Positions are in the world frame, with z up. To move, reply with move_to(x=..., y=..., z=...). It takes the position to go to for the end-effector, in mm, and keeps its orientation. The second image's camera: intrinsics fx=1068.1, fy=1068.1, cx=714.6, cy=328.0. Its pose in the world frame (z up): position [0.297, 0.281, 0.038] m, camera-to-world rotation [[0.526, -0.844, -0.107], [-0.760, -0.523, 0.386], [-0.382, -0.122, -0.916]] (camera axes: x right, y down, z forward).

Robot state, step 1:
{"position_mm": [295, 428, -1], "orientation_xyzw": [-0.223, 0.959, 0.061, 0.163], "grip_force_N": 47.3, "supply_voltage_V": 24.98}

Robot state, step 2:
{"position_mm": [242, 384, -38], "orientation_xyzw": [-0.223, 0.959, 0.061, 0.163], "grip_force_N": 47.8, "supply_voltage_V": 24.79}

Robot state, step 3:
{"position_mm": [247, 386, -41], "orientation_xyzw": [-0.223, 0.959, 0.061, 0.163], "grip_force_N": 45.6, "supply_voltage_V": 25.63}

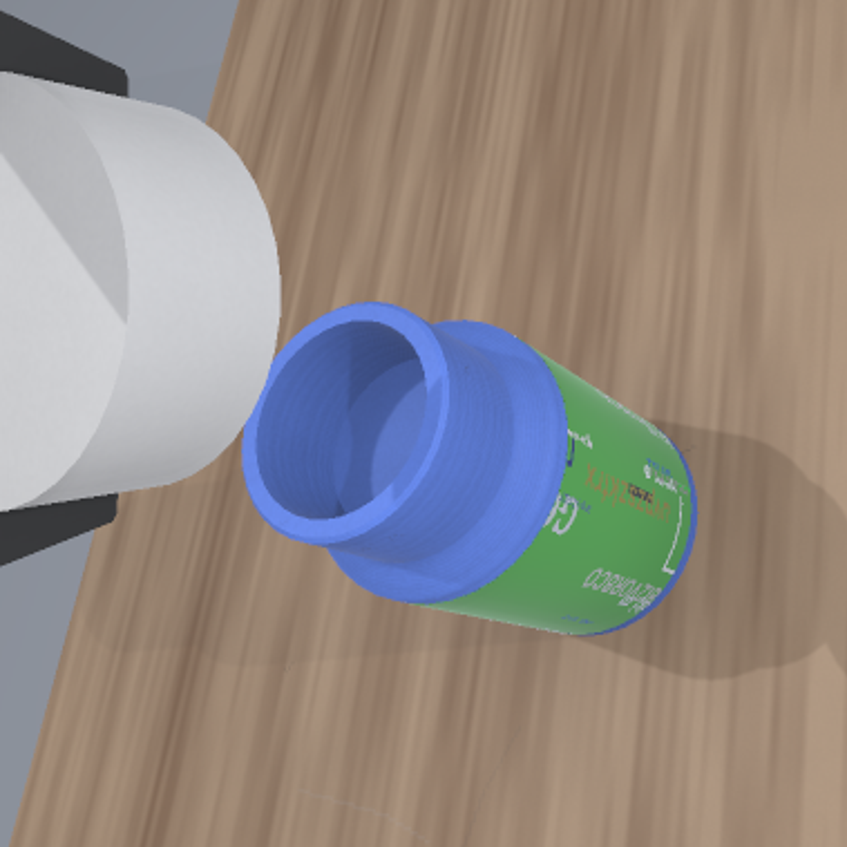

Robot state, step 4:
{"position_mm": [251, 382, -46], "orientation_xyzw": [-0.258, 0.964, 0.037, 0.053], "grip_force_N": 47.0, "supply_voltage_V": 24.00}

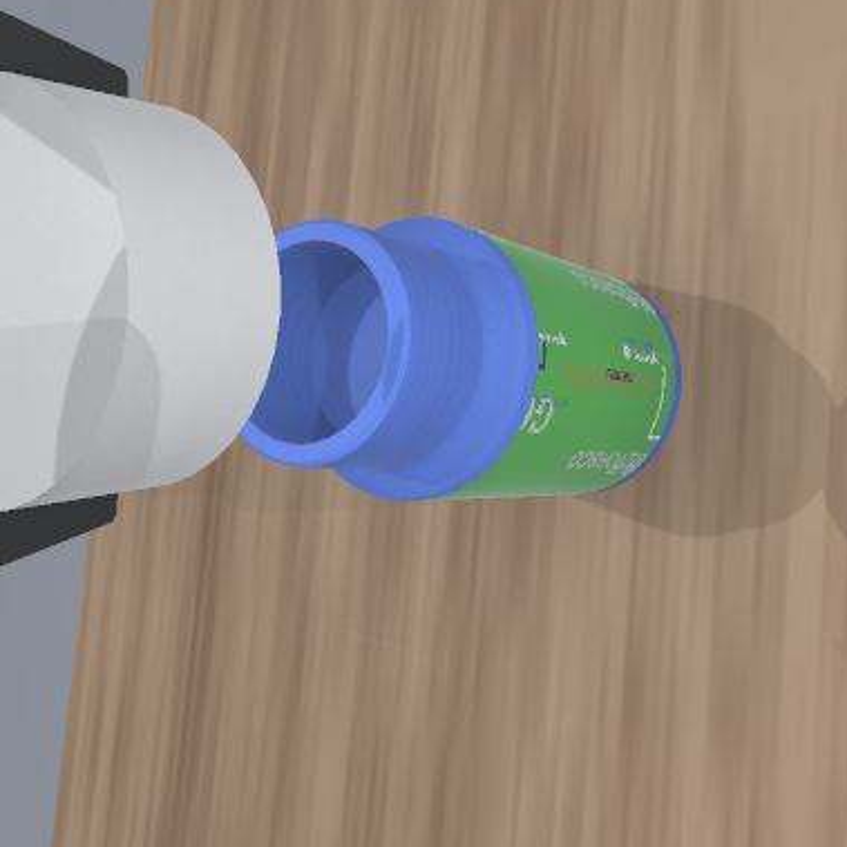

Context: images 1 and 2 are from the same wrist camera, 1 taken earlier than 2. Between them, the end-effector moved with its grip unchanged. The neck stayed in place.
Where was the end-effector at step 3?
[247, 386, -41]
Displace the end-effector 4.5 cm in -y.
move_to(x=251, y=337, z=-46)
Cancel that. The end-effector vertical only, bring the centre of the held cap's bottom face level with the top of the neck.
move_to(x=251, y=382, z=-90)
